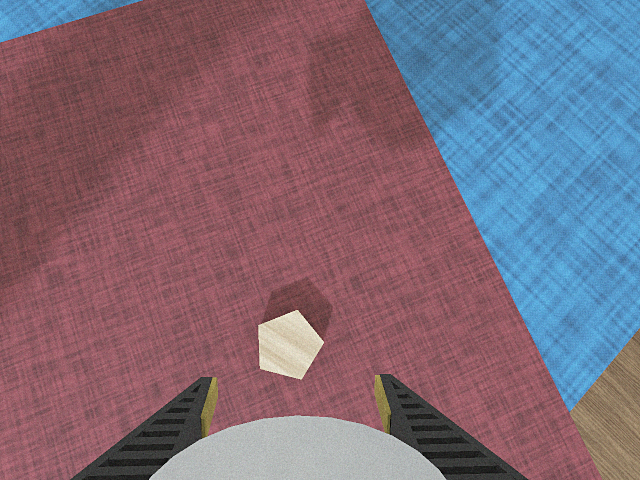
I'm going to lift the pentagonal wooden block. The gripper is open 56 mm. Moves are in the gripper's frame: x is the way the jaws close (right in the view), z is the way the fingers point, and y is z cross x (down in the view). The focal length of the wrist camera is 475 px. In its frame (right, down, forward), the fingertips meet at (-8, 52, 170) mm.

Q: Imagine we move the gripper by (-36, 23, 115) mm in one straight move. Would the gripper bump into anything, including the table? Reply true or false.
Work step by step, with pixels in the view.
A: Path of the gripper's tip: (296, 385) to (237, 311)
Height above the table: 122 mm to 11 mm
After 114 mm, a finger hits the pentagonal wooden block at (296, 320).
Answer: true

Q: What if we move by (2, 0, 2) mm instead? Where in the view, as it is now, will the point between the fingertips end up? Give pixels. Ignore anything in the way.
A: (301, 381)

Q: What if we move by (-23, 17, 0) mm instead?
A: (233, 426)

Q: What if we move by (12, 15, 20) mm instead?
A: (325, 390)
